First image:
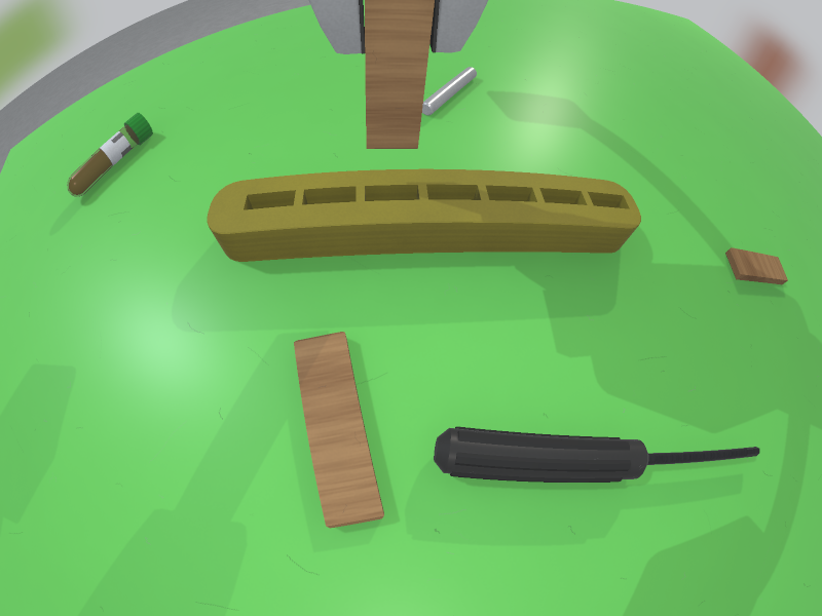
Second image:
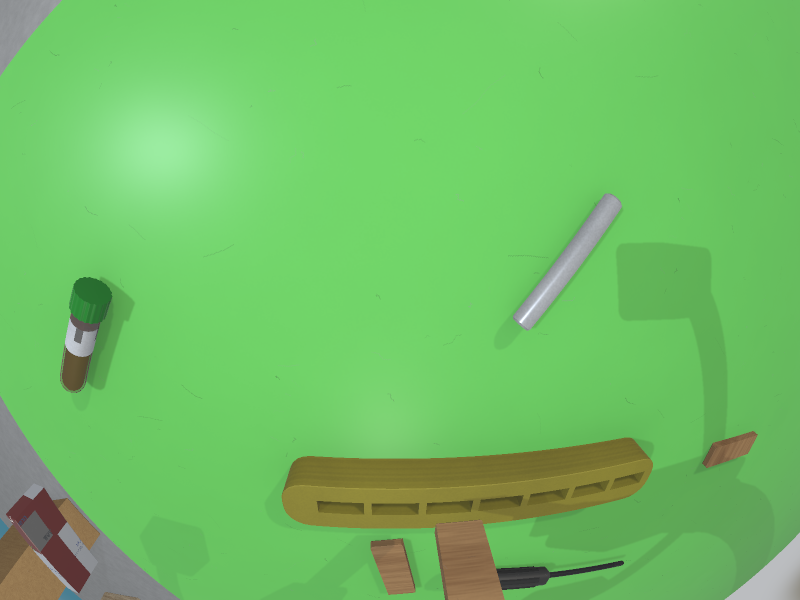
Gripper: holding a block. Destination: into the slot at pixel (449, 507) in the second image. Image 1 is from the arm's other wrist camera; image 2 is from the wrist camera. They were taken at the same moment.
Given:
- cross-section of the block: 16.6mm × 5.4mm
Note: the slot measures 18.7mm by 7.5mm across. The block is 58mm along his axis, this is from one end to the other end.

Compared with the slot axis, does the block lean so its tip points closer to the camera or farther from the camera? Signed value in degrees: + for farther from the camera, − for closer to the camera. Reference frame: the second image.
-0.3
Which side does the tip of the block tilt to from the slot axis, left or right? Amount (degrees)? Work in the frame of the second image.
left, 1.2 deg
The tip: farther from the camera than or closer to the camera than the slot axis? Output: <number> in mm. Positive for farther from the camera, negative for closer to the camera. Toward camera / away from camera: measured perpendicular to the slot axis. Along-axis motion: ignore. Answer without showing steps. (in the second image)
-7.4
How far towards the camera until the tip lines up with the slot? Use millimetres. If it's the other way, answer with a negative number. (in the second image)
-7.4
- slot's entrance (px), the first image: (391, 192)
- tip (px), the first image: (391, 145)
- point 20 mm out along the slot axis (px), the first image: (392, 148)
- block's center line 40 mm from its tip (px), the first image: (397, 34)
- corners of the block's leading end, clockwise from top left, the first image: (369, 142), (414, 141), (415, 148), (369, 149)
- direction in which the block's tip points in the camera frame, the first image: [-0.05, 0.43, 0.90]
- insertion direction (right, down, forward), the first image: [-0.03, 0.43, 0.90]
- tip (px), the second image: (457, 524)
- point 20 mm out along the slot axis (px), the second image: (456, 546)
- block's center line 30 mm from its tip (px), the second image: (473, 594)
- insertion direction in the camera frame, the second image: [-0.01, -0.29, 0.96]
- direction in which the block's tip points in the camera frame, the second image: [-0.03, -0.29, 0.96]
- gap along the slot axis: 15.2 mm
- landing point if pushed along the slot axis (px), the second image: (452, 495)
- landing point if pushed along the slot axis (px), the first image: (391, 177)
